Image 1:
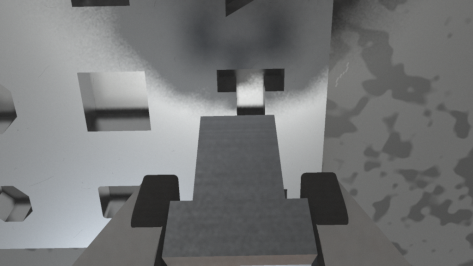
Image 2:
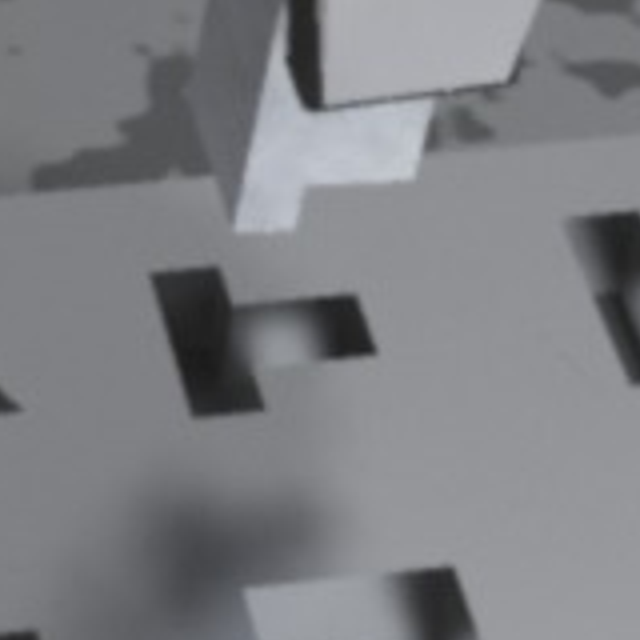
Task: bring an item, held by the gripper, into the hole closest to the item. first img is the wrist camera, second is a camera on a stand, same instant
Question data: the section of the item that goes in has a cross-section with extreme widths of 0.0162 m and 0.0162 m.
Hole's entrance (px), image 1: [250, 99]
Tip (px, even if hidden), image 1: [238, 144]
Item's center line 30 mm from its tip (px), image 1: [239, 237]
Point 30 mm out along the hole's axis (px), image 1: [254, 159]
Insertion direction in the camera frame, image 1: [0.00, -0.49, 0.87]
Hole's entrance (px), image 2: [269, 334]
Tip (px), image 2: [305, 163]
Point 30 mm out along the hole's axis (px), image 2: [306, 77]
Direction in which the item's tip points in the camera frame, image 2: [-0.07, 0.70, 0.71]
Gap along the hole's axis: 24 mm
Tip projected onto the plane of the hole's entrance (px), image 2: [276, 363]
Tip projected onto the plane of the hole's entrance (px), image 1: [237, 99]
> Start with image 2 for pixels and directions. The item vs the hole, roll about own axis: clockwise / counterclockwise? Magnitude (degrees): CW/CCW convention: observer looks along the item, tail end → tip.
0.0 degrees
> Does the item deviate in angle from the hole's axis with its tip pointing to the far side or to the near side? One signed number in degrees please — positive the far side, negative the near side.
-1.6
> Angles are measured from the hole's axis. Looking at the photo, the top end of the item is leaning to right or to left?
right
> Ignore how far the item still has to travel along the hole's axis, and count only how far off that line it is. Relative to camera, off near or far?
Near
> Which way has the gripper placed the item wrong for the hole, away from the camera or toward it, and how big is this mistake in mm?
Toward the camera, 3 mm.
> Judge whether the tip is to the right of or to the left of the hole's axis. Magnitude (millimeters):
Right, 1 mm
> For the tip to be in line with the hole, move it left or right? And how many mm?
Left, 1 mm
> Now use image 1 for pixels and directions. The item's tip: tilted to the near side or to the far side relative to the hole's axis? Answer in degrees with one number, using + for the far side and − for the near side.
-3.7
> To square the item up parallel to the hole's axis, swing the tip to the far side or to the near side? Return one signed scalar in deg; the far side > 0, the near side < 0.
3.7
